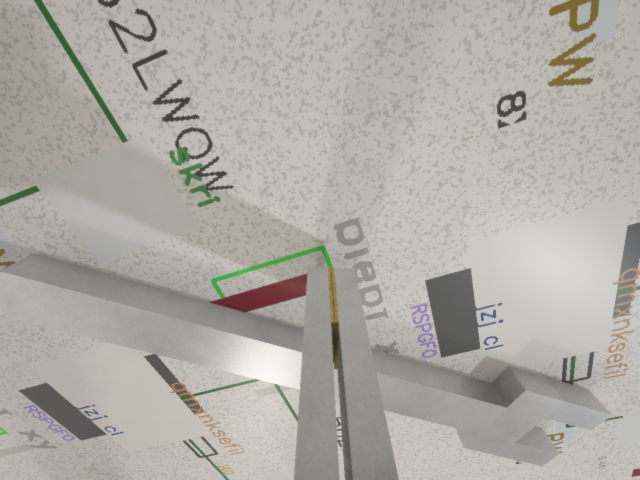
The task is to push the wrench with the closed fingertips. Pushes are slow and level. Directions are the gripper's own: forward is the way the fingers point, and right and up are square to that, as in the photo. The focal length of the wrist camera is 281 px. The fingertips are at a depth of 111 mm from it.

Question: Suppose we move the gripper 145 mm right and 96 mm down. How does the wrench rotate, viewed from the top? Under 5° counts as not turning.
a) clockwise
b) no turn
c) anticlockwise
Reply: a

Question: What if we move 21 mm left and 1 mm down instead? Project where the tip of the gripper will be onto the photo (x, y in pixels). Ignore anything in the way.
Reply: (277, 291)
